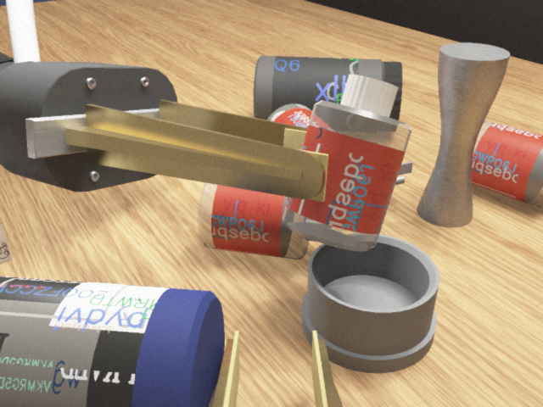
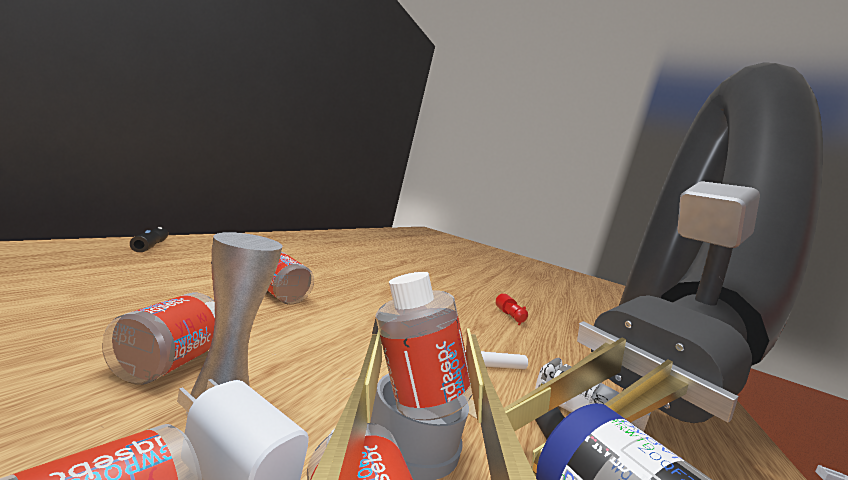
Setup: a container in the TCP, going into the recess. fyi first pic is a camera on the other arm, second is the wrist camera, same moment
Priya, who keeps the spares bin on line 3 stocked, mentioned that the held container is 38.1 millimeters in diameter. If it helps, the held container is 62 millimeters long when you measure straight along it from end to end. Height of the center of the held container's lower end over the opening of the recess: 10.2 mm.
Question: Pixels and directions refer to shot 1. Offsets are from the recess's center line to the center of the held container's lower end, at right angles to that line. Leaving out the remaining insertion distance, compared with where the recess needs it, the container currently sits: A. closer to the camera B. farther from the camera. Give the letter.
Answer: B
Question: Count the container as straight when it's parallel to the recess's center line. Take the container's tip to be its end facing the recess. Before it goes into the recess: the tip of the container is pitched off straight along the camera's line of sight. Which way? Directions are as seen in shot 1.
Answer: Toward the lens
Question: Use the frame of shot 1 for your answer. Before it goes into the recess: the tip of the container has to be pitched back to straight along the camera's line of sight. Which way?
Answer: Away from the lens
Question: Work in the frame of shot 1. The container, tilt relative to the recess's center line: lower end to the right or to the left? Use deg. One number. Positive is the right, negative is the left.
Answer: -12
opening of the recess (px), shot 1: (372, 268)
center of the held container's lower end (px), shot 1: (327, 235)
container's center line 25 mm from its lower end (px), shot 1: (345, 175)
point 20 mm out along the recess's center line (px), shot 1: (377, 225)
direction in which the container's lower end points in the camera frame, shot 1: [-0.27, 0.95, 0.16]
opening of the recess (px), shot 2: (423, 395)
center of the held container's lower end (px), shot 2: (435, 399)
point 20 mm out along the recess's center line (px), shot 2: (432, 361)
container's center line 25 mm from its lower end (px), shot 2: (424, 351)
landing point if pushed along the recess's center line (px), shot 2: (430, 417)
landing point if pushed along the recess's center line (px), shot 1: (326, 256)
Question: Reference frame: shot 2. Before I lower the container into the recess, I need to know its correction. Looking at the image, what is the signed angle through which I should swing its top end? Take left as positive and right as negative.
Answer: -26°
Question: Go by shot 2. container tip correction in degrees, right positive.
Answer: -26
